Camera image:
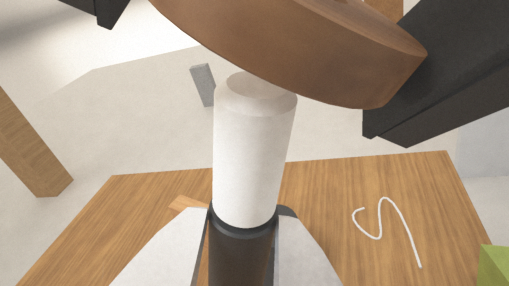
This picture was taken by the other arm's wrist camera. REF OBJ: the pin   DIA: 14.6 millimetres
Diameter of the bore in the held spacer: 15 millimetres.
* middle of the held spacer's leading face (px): (272, 25)
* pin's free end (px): (257, 83)
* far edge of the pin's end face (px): (259, 71)
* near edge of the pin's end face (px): (255, 98)
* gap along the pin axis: 10 mm
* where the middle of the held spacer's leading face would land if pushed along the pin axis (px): (264, 91)
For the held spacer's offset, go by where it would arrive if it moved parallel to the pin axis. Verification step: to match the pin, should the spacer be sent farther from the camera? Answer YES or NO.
YES
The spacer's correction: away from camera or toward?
Away from the camera.
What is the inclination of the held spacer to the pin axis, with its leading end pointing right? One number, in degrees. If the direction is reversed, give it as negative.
-19
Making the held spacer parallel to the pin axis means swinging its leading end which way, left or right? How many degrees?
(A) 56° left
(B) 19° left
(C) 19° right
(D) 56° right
C
